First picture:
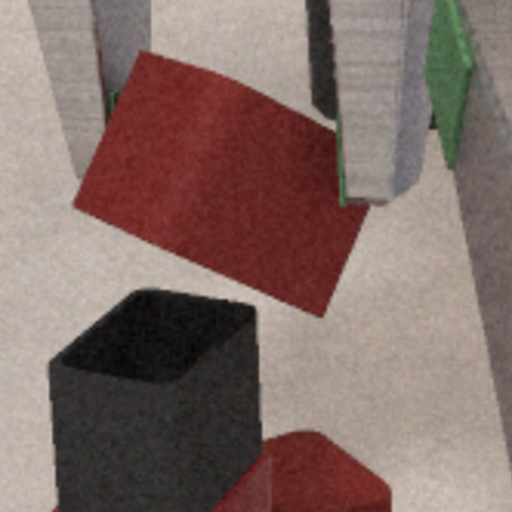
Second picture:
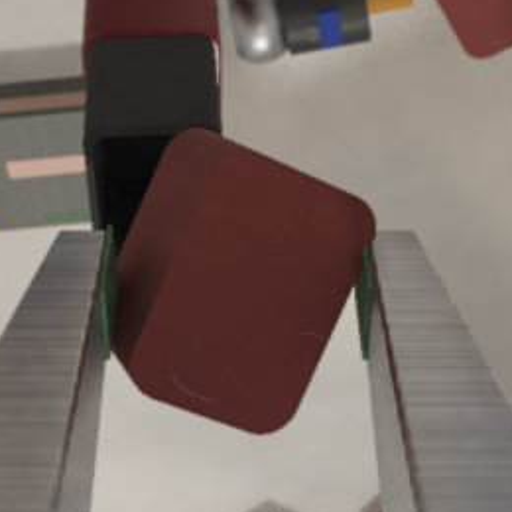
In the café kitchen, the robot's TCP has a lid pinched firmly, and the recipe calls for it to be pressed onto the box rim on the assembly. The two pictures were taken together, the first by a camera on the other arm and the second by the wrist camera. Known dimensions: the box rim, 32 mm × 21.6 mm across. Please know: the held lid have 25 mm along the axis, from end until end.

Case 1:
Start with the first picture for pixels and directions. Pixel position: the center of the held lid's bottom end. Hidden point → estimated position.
(196, 262)
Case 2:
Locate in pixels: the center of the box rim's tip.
(154, 336)
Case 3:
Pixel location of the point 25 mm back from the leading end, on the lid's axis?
(264, 106)
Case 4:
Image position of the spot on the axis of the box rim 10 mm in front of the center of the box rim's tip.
(151, 274)
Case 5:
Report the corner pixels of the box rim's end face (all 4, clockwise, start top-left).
(39, 368), (139, 285), (263, 305), (173, 394)
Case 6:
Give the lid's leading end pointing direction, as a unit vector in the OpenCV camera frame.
[-0.41, 0.91, -0.10]
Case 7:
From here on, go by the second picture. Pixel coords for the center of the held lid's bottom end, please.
(205, 256)
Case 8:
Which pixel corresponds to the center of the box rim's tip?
(156, 202)
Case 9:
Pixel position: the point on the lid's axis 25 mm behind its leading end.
(255, 296)
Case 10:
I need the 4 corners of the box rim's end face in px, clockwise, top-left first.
(81, 127), (222, 123), (223, 269), (96, 274)
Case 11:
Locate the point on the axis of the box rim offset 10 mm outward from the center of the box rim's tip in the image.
(156, 245)
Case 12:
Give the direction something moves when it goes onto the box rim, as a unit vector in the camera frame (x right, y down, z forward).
[-0.06, -0.69, 0.72]
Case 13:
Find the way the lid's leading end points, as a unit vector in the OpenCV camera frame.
[-0.30, -0.20, 0.93]
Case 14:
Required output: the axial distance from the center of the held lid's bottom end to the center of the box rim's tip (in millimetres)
13 mm
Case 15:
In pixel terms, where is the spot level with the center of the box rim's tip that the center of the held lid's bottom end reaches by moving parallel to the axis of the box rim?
(202, 200)
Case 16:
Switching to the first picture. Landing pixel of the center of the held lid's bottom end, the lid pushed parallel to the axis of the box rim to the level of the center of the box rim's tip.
(200, 344)
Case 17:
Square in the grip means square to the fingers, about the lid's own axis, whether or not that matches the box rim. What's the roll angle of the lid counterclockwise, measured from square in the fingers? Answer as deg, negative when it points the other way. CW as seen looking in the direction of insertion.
-25
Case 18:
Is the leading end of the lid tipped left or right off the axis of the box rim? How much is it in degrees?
Left, 27°
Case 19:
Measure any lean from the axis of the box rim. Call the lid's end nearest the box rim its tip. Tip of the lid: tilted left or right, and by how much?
Left by 27°
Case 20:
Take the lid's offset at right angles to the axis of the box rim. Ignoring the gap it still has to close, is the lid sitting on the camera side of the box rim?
Yes
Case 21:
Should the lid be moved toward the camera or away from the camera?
away from the camera
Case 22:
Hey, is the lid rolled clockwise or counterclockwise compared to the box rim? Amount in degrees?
Clockwise, 31°
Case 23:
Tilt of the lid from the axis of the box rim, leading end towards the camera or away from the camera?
Towards
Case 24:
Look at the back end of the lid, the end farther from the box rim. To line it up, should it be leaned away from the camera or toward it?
Toward it
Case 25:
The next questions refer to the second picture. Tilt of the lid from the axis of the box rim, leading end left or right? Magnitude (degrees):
Left, 14°
